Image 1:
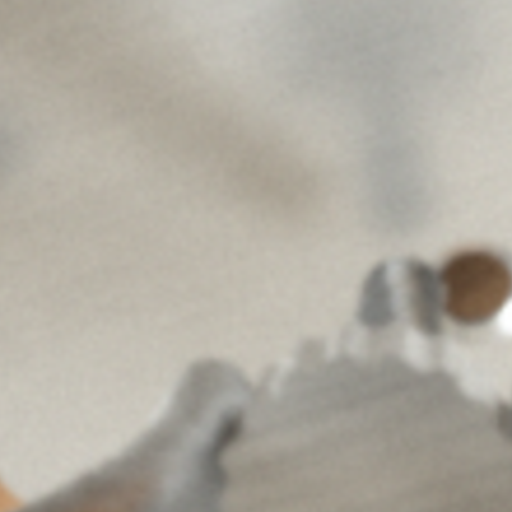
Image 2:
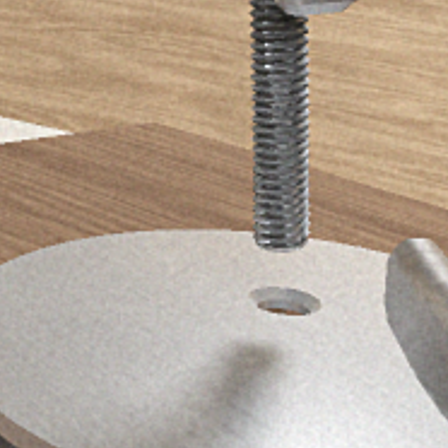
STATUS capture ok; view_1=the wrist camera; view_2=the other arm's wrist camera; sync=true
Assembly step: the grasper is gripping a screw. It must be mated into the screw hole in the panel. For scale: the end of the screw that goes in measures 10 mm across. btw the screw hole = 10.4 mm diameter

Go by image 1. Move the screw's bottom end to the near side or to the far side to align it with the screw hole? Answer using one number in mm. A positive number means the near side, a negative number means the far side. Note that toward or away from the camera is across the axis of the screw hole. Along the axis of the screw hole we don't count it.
-7

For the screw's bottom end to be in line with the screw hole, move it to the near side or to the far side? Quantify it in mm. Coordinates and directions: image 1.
7 mm to the far side

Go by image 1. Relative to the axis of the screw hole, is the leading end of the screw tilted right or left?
right

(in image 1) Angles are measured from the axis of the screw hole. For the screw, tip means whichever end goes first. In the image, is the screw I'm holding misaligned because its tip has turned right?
Yes

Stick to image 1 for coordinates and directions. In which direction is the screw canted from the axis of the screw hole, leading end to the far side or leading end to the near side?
far side

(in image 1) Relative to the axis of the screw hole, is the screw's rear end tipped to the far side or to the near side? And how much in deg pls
9° to the near side
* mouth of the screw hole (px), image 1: [475, 294]
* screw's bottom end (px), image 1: [403, 295]
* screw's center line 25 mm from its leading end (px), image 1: [394, 358]
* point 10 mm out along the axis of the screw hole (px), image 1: [480, 326]
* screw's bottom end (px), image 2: [281, 242]
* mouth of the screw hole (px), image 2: [284, 300]
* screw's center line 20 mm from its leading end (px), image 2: [280, 133]
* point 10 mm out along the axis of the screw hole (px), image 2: [291, 251]
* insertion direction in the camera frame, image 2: [-0.08, 0.94, 0.32]
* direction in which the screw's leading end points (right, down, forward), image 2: [0.05, 0.91, 0.41]
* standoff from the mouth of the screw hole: 15 mm
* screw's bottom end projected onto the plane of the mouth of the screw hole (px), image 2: [271, 321]
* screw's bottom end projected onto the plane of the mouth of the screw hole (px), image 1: [401, 248]
